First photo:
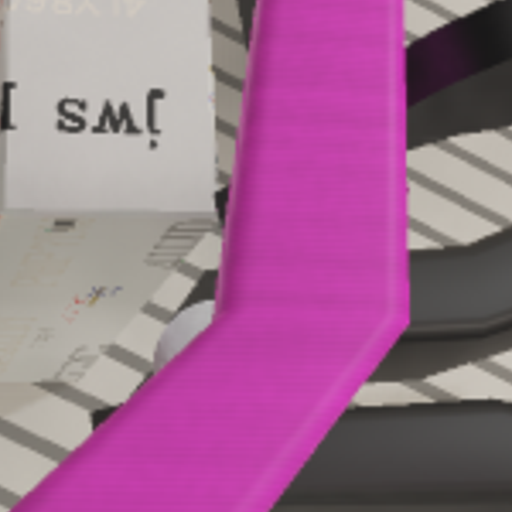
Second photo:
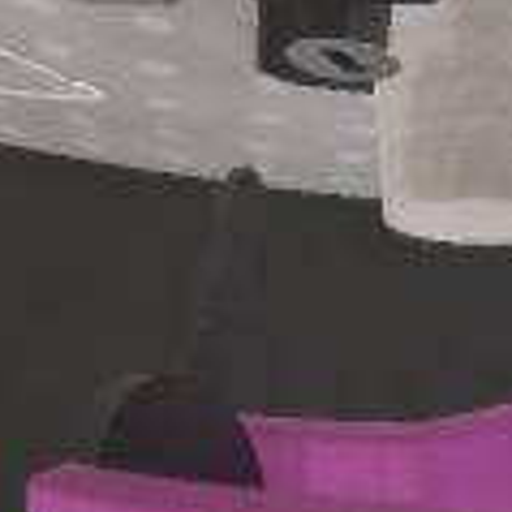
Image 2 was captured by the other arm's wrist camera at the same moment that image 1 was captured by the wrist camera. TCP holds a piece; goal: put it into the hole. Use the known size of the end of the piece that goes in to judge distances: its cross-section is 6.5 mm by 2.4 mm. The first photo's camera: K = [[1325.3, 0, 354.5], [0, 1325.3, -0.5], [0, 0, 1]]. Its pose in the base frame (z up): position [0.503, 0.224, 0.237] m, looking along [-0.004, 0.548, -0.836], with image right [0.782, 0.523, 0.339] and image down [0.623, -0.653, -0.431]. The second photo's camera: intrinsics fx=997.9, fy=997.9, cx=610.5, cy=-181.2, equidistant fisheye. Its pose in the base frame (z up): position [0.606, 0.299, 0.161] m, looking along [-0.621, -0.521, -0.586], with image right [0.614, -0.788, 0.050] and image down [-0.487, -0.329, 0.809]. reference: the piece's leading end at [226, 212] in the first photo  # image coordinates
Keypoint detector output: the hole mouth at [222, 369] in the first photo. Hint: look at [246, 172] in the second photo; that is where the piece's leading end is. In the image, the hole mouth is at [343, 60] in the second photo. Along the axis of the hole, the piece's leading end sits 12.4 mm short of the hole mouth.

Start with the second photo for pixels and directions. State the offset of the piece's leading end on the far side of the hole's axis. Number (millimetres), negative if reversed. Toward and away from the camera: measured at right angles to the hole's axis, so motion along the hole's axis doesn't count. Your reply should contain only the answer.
+5.4
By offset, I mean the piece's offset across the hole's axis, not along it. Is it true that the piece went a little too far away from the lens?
Yes
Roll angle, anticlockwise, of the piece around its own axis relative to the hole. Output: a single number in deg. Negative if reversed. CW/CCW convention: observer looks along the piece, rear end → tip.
+1
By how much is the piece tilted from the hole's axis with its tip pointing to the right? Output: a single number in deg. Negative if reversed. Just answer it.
+5
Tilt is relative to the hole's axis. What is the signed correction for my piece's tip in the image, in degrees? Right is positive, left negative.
-5°
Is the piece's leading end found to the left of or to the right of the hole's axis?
left
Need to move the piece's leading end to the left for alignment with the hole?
no
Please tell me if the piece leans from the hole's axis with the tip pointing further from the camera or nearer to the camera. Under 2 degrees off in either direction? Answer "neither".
further
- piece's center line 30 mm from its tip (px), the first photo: [479, 94]
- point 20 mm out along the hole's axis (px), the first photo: [286, 304]
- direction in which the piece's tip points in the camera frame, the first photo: [-0.64, 0.38, 0.67]
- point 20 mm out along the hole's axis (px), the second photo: [324, 246]
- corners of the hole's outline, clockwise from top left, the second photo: [317, 49], [339, 48], [369, 71], [347, 72]
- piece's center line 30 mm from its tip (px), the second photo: [188, 432]
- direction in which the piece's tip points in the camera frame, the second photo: [-0.04, -0.55, 0.83]
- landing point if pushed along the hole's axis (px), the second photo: [262, 64]
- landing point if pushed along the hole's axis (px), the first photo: [193, 259]
